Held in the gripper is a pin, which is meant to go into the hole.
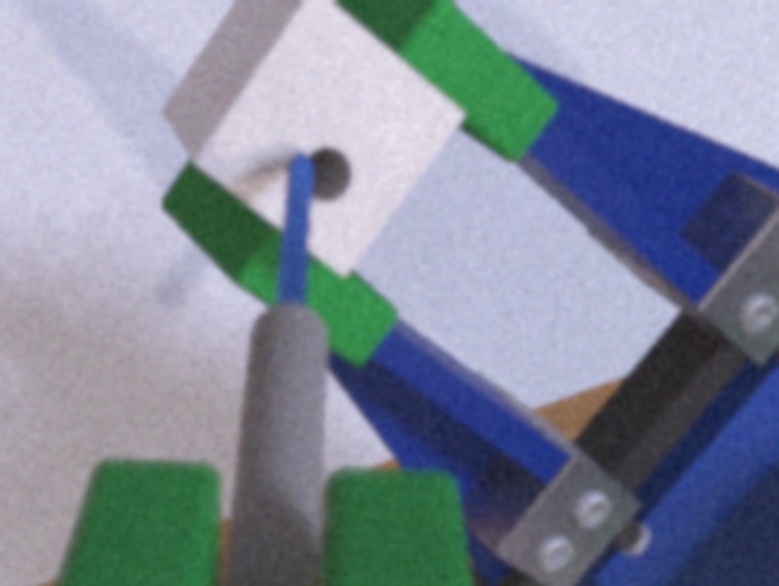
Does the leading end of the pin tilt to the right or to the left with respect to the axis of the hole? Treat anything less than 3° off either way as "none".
right
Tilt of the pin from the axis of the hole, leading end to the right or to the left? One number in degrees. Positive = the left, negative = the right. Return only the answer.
-10
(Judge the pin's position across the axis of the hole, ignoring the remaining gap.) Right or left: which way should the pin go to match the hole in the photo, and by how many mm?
Right, 3 mm
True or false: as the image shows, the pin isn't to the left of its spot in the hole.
False
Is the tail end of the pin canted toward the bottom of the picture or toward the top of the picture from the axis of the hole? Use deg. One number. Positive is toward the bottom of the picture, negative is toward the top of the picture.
16
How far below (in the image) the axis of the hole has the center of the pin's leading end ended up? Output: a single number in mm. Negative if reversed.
-2
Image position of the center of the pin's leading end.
[301, 151]
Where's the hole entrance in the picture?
[325, 174]
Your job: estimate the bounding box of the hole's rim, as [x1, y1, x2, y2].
[299, 146, 352, 202]
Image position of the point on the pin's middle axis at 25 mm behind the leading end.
[293, 267]
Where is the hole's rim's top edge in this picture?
[326, 146]
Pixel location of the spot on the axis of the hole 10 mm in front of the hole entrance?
[342, 189]
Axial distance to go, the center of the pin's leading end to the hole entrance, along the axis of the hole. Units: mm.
Unclear when looking along the axis: roughly 0 to 8 mm. A look from the side would help.
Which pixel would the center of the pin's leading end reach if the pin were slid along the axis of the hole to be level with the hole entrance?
[301, 151]
